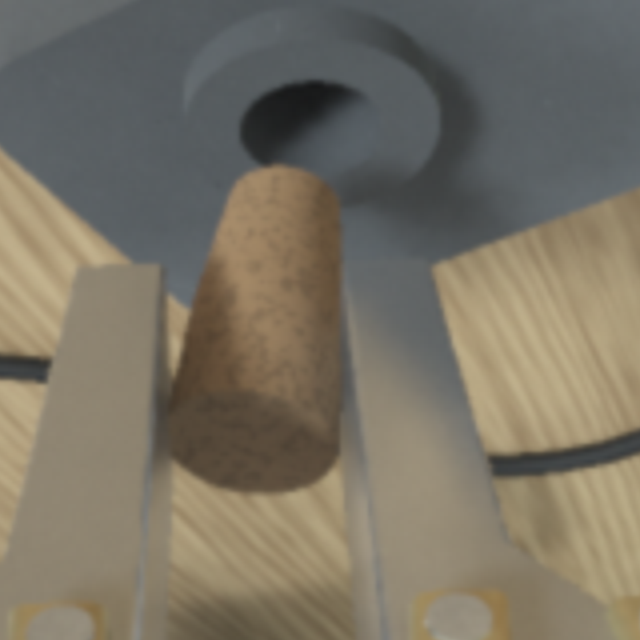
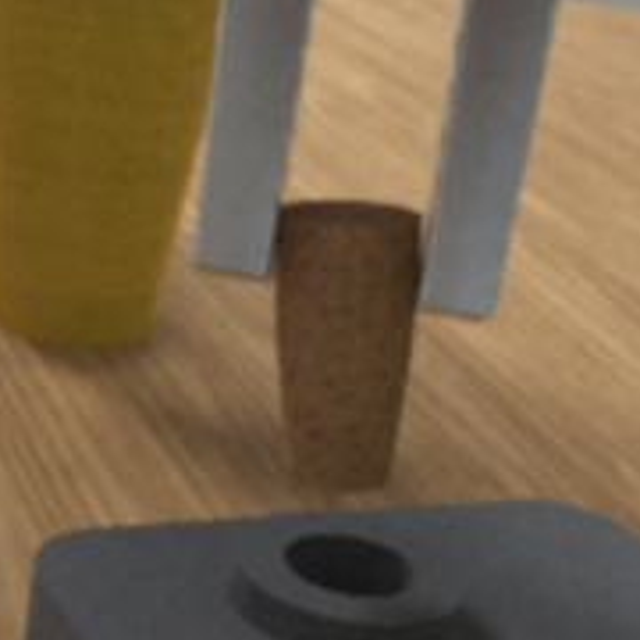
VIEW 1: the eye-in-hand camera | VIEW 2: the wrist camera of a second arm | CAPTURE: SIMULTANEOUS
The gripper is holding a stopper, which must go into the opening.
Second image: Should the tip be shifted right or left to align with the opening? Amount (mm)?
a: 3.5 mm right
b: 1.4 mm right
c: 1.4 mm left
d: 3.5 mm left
a
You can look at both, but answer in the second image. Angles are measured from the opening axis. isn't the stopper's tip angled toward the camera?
yes
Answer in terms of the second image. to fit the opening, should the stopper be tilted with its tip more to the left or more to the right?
left
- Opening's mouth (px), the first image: (311, 130)
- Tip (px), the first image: (284, 206)
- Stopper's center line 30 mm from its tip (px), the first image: (252, 425)
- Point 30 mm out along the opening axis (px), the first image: (323, 346)
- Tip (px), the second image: (338, 476)
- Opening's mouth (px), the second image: (350, 564)
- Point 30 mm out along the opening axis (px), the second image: (394, 336)
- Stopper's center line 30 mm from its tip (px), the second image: (348, 230)
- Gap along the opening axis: 11.3 mm
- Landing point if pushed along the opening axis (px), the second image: (322, 559)
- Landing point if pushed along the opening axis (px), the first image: (282, 131)
